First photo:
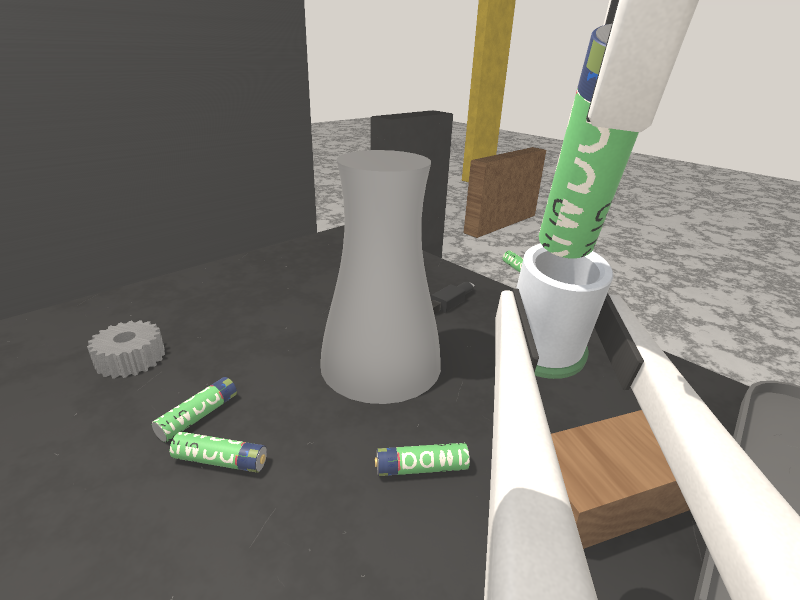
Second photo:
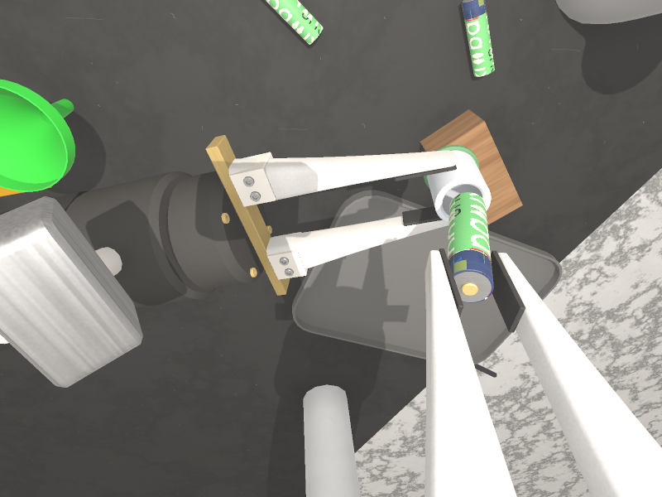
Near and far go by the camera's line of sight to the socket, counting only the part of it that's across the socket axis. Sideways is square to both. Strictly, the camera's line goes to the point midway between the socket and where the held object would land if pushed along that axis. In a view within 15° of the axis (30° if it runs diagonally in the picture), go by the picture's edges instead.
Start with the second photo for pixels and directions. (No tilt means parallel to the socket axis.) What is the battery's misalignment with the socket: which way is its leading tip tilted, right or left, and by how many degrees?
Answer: Right, 9 degrees
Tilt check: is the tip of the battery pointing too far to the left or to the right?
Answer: right
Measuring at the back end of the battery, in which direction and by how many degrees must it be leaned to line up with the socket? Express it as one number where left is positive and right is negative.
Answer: -9°
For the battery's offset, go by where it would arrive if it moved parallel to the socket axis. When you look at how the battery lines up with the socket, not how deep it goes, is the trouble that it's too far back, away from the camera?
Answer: No
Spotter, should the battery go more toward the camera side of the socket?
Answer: No
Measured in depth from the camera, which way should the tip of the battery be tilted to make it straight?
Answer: Toward the camera
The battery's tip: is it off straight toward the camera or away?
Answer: Away, by 5°.
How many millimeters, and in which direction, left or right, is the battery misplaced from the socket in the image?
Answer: 1 mm, right
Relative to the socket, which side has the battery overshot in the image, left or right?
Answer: Right
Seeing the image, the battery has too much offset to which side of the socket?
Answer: The right
